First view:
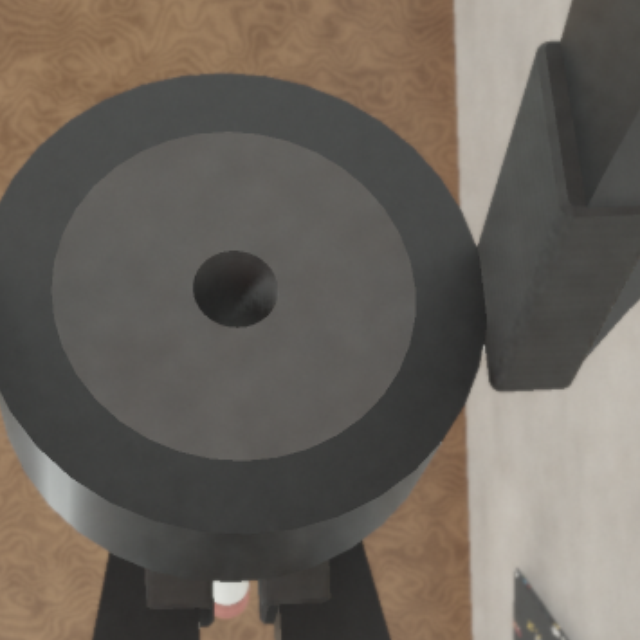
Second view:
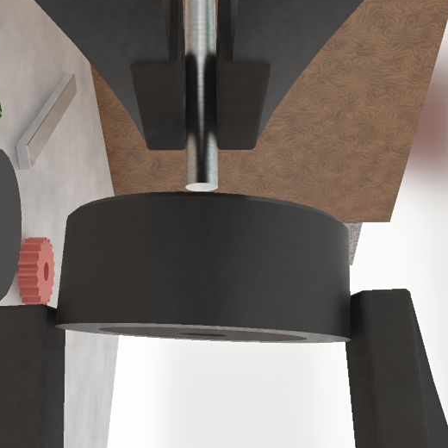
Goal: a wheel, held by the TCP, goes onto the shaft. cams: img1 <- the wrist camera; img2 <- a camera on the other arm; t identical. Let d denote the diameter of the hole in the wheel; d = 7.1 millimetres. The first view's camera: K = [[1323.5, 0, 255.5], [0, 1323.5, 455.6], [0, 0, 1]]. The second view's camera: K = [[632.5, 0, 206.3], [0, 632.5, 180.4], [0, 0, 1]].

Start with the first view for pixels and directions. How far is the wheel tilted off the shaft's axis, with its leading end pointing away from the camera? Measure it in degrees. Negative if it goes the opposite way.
0.5
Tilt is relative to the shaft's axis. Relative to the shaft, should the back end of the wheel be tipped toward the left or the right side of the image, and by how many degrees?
Toward the left side, 3.1 degrees
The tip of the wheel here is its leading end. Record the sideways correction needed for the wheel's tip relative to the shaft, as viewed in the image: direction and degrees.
Right, 3.1°
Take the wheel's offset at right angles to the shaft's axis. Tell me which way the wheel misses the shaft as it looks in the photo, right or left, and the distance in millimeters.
Left, 0.8 millimeters
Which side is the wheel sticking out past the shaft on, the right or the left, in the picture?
left
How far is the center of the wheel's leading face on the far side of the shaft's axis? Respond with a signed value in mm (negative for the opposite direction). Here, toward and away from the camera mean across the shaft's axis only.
-1.0
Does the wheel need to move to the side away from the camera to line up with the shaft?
Yes
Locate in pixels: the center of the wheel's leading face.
[224, 365]
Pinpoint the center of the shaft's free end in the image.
[232, 384]
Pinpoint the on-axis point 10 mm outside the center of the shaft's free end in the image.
[233, 341]
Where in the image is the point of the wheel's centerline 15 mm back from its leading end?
[234, 294]
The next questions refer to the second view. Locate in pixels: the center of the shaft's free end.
[201, 187]
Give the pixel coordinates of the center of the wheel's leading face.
[207, 227]
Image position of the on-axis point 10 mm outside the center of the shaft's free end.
[202, 250]
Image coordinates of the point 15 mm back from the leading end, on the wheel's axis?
[203, 327]
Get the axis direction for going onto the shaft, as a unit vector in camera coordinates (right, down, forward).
[-0.01, -0.96, 0.27]
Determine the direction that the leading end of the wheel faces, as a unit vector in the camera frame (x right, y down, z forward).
[0.04, -0.96, 0.28]
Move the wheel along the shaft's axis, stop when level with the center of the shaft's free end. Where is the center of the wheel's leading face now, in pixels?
[207, 185]
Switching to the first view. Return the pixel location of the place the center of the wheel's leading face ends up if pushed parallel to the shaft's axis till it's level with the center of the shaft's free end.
[223, 393]
